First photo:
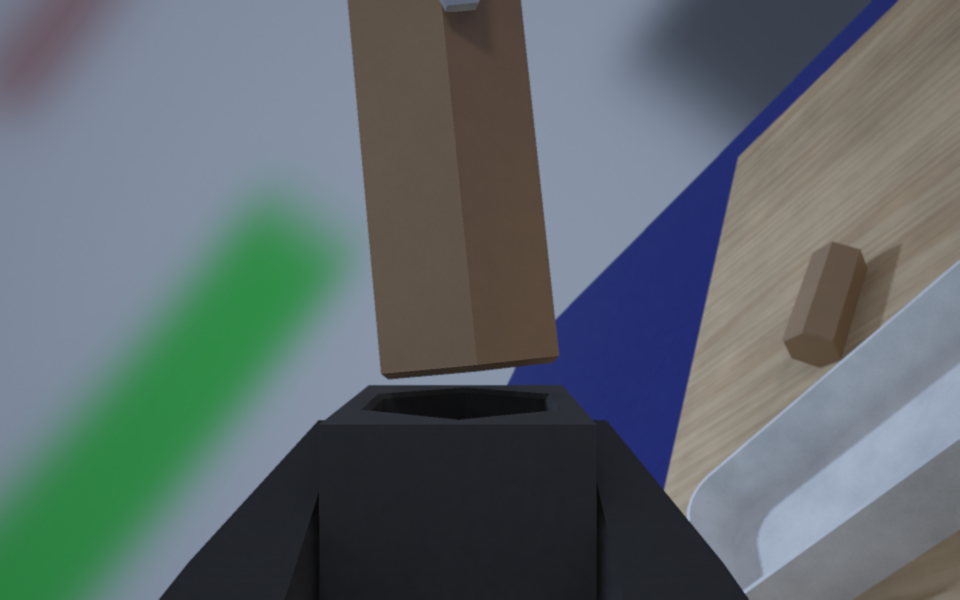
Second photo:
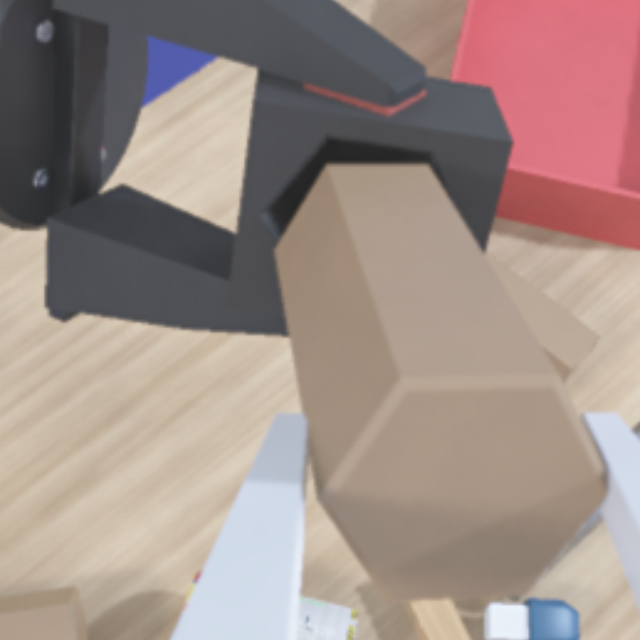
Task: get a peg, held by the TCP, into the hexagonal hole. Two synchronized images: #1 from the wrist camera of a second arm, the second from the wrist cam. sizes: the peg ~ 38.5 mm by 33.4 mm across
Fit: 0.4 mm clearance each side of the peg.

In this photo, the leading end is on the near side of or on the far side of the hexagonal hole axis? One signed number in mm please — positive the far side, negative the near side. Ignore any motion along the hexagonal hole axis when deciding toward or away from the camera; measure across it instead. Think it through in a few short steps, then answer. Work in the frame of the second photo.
The second photo: leading end at [372, 246], hexagonal hole at [364, 229]
The first photo: leading end at [466, 370], hexagonal hole at [462, 401]
Let g be the gap along the axis, d the offset away from the second photo's camera, and s the offset to the right in the second photo
s ≈ 1.4 mm
In the second photo it looks 3.6 mm out along the axis: 0.42 g + 0.91 d - 0.01 s = 3.6
In the first photo it looks 6.0 mm out along the axis: 0.99 g + 0.03 d + 0.14 s = 6.0
Solving: g = 5.8 mm, d = 1.3 mm
Final answer: 1.3
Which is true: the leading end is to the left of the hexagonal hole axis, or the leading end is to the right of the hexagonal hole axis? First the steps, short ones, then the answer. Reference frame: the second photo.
Leading end at [372, 246], hexagonal hole at [364, 229]
Gap along the axis ≈ 5.8 mm
Pushed straight in, it lands at [371, 234]
Its miss has a component of 6.9 px right
Scale that way ≈ 5.01 px/mm
Offset = 6.9 / 5.01 = 1.4 mm
Final answer: right
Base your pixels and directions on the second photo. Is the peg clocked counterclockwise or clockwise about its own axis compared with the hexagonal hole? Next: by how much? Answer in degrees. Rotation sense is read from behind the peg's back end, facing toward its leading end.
7° counterclockwise
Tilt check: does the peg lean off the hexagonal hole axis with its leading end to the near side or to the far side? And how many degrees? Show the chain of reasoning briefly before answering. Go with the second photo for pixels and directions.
If it were straight, the peg would be seen about 26° from end-on
It's seen about 22° from end-on
Its back end leans 26 - 22 = 4° to the near side, so its leading end points to the far side
Final answer: 4° to the far side
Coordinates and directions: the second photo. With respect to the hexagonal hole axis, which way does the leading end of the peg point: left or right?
left
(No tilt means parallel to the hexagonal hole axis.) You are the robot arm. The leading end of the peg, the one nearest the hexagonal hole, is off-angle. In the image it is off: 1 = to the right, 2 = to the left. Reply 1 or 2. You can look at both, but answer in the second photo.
2
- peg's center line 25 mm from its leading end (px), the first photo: [454, 246]
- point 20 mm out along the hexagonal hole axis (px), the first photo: [462, 299]
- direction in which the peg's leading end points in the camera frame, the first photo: [0.10, 0.99, -0.07]
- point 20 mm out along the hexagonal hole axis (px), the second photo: [367, 275]
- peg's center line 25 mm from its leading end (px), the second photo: [392, 297]
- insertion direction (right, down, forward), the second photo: [-0.02, -0.54, 0.84]
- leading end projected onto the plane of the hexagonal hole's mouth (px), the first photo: [466, 399]
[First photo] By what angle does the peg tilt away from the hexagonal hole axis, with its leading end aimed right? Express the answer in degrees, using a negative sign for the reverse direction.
6
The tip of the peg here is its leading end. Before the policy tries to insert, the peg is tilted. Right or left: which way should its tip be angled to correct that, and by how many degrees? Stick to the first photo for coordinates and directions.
Left, 6 degrees
